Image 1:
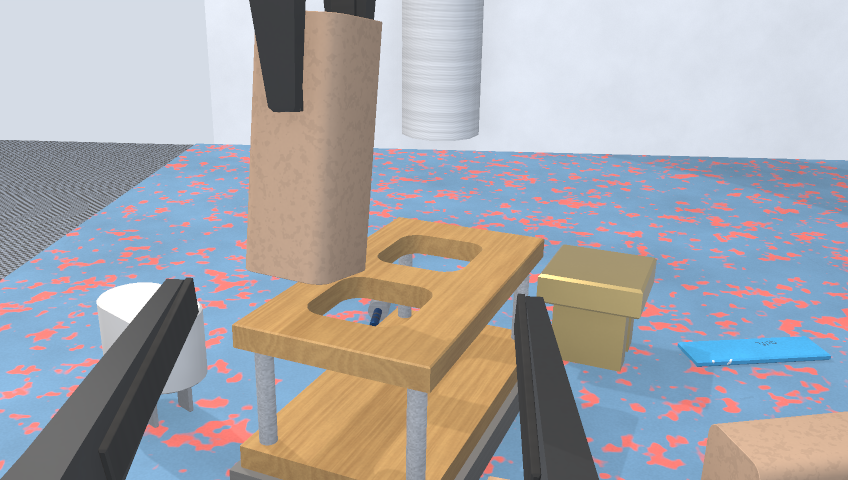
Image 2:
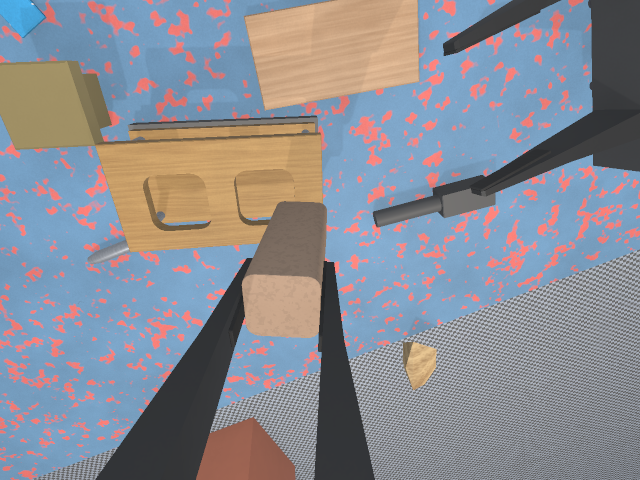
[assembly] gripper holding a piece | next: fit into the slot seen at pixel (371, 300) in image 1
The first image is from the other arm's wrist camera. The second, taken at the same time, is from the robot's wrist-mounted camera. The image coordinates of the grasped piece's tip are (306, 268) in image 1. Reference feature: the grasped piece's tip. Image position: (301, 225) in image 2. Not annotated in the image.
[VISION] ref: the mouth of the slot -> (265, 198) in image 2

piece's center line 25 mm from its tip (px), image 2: (295, 250)
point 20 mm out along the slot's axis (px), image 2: (263, 213)
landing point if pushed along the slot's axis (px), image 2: (300, 214)
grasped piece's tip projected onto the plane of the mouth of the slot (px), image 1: (308, 316)
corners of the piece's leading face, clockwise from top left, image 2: (275, 200), (327, 202), (325, 248), (277, 246)
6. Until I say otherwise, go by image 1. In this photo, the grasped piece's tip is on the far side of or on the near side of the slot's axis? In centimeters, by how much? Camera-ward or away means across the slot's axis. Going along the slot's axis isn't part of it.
0.98 cm to the near side
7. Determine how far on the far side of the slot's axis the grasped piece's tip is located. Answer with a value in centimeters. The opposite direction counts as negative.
-0.98
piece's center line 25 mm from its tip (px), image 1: (312, 171)
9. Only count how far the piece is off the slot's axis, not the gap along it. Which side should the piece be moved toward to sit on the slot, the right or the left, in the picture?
right
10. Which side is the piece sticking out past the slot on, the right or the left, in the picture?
left
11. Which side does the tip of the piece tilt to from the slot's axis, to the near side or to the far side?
near side
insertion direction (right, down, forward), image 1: [-0.02, 0.94, 0.33]
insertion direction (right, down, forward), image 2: [-0.10, -0.45, 0.89]
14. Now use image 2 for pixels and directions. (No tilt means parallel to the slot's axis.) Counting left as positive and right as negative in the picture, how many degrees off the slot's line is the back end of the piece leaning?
8°
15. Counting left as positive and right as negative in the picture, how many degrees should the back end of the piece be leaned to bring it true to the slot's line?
-8°
